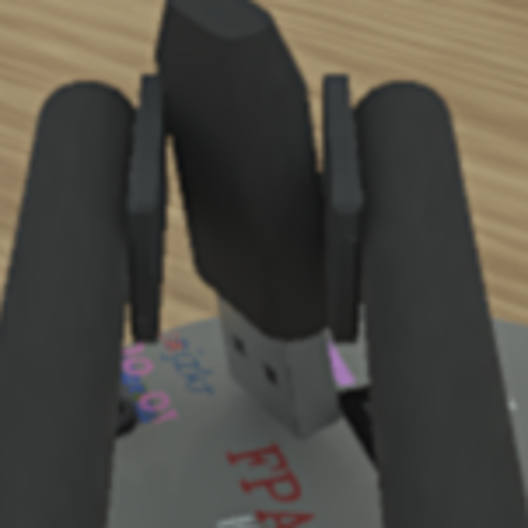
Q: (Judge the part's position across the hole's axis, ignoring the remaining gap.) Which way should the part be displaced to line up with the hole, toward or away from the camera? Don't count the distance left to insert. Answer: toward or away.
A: toward

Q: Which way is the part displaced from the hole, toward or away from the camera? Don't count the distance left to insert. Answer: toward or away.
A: away

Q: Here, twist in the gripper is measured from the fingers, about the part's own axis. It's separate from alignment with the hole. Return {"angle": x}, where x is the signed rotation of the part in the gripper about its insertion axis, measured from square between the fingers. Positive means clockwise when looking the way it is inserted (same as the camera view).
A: {"angle": -32}

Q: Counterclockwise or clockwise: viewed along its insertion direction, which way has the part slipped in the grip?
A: It has slipped counterclockwise in the grip.

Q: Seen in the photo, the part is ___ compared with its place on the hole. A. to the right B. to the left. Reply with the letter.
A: B

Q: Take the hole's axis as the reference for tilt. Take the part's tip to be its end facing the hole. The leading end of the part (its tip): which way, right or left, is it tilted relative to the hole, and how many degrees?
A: Right, 9°

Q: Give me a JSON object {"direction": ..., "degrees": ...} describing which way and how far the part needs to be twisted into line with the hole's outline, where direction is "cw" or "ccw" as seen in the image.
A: {"direction": "cw", "degrees": 13}

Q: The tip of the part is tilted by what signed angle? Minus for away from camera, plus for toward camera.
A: -3°
